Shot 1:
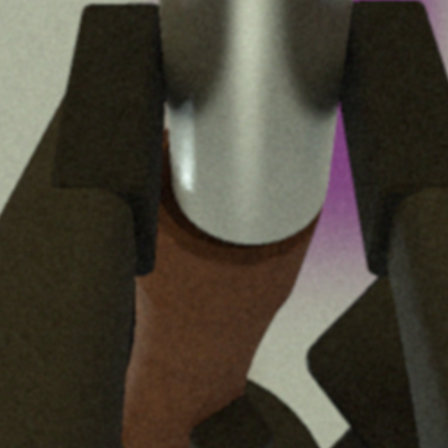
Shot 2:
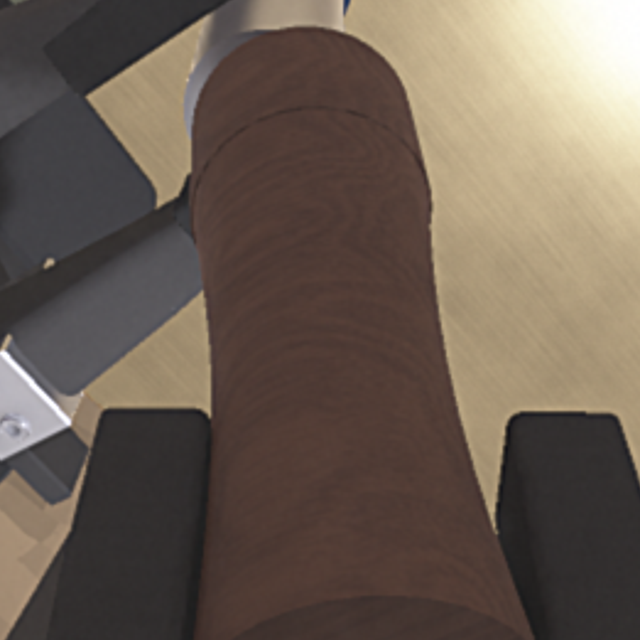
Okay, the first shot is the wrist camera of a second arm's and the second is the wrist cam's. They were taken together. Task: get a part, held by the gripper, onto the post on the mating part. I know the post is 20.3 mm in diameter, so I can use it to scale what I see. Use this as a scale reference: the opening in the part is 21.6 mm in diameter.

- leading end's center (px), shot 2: (301, 131)
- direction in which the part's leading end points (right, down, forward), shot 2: [-0.04, -0.69, 0.72]
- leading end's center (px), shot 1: (232, 181)
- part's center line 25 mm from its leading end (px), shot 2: (315, 251)
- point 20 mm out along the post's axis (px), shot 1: (247, 256)
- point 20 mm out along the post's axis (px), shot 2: (257, 180)
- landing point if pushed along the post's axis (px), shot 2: (302, 109)
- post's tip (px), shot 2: (264, 112)

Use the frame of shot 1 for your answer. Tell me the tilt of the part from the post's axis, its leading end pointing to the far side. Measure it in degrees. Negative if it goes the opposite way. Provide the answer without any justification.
1

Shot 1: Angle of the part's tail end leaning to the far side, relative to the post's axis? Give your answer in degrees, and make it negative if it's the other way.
-1
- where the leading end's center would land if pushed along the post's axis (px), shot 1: (232, 151)
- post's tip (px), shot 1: (249, 176)

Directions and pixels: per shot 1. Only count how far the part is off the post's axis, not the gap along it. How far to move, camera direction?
4.0 mm toward the camera.

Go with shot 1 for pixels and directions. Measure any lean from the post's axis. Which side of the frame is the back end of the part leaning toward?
Left

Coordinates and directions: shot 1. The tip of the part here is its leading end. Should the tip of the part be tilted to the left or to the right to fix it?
The tip should be tilted to the left.
